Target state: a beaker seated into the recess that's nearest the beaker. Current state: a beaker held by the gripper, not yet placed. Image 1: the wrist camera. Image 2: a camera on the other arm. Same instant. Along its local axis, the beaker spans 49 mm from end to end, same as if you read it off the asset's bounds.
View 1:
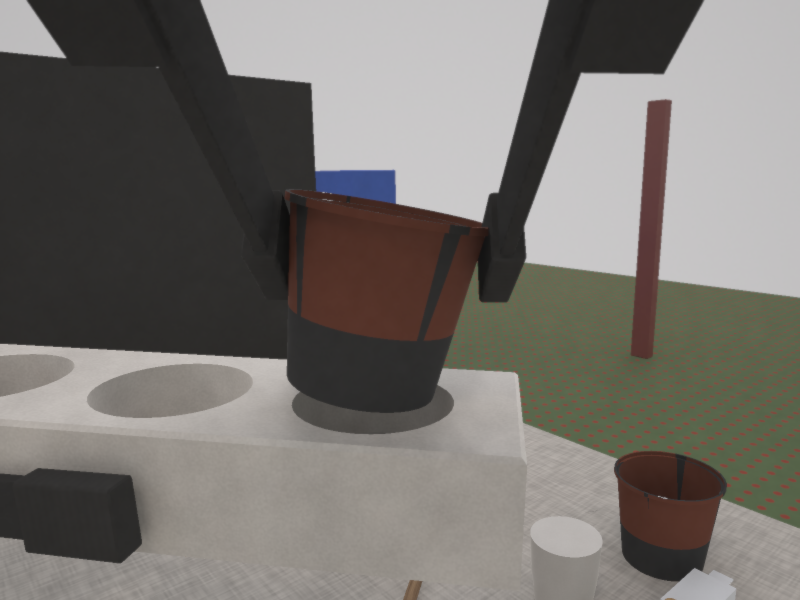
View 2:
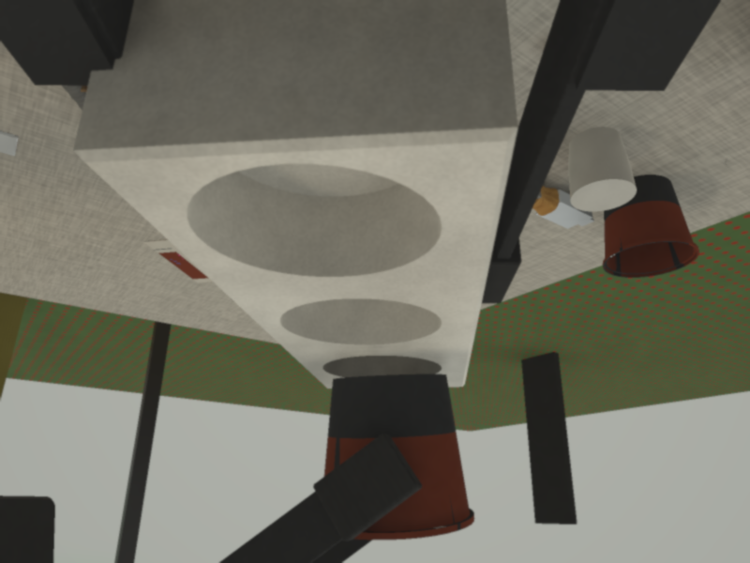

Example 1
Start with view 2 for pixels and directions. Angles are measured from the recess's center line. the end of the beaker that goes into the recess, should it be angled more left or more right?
right
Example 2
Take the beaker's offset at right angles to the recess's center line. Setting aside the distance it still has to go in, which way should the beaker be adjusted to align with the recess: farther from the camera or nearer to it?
Farther
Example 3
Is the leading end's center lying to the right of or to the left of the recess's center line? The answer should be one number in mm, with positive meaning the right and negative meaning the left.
2.7
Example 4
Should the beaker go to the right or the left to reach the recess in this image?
The left
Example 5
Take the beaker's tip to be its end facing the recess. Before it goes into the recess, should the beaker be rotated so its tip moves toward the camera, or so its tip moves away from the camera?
It should be rotated so its tip moves away from the camera.
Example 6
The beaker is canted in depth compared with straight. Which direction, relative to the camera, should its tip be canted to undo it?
Away from the camera
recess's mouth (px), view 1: [373, 400]
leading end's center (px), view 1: [361, 382]
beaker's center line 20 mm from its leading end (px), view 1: [372, 314]
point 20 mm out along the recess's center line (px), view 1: [373, 330]
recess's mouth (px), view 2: [382, 369]
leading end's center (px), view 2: [389, 377]
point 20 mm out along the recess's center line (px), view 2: [381, 423]
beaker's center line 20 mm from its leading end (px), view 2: [391, 433]
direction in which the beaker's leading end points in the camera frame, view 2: [-0.04, -0.98, 0.19]
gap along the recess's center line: 3.9 mm
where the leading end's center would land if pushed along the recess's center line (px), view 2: [389, 366]
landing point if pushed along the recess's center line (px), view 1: [361, 395]
